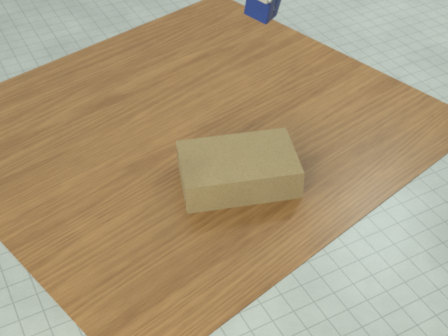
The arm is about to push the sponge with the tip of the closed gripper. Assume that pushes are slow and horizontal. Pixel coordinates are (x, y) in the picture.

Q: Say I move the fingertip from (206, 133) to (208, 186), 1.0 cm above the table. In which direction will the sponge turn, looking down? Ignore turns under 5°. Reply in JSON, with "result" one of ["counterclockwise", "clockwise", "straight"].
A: {"result": "counterclockwise"}
